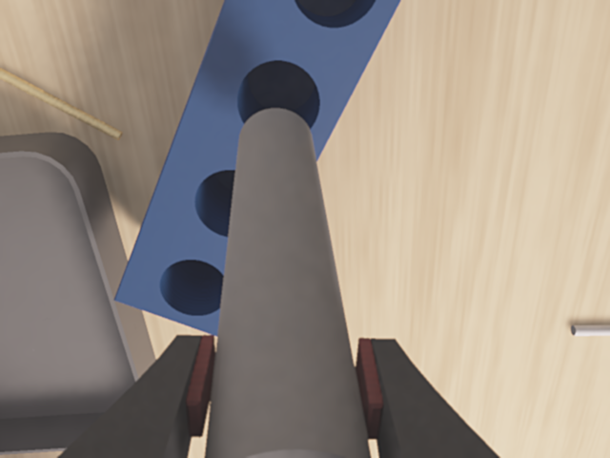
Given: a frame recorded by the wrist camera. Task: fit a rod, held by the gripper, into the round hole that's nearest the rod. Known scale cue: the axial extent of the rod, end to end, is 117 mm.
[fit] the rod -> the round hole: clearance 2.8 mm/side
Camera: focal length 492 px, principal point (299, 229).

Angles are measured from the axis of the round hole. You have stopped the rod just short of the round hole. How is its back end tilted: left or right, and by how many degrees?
Right, 3.6°
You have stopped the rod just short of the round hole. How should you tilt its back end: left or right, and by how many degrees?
Left, 3.6°
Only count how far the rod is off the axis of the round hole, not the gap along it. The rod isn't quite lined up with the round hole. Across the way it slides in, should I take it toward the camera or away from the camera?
toward
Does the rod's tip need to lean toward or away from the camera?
It needs to lean away from the camera.
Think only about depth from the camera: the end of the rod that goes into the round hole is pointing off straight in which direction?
Toward the camera
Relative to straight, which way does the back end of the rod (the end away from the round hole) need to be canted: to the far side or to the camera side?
Camera side
